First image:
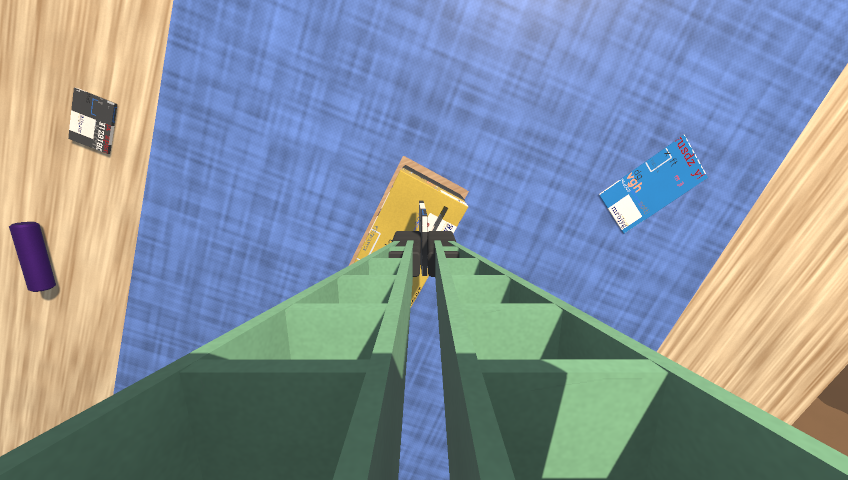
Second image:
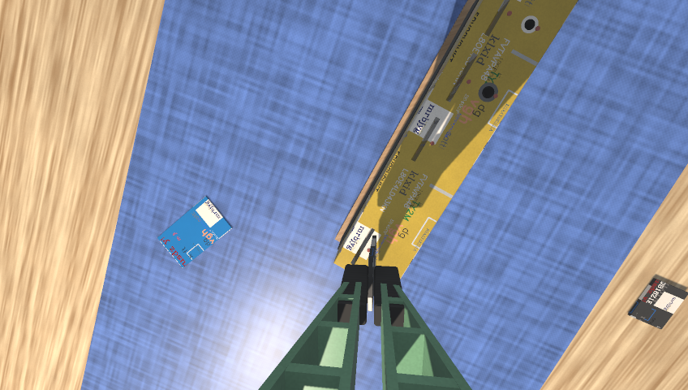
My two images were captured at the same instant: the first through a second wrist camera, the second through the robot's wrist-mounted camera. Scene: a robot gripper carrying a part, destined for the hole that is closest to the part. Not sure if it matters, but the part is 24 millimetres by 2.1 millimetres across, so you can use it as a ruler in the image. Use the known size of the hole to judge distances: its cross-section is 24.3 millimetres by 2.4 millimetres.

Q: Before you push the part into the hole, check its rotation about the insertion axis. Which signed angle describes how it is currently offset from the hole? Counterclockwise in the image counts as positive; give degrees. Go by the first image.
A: +27.9°
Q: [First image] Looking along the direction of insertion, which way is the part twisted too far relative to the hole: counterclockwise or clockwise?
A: counterclockwise
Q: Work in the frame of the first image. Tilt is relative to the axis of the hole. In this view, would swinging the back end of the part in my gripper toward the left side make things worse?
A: No
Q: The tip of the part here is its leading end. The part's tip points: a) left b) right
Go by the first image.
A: a
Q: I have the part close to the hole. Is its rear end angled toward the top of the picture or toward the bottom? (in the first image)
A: Bottom
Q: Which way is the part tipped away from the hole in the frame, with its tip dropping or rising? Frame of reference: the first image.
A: rising
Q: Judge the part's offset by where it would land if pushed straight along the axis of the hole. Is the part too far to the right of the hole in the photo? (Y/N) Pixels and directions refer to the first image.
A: N
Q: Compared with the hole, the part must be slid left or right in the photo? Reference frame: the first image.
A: Right
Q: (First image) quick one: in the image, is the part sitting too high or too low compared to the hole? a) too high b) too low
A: a
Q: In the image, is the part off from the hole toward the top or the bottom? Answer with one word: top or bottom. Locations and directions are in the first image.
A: top
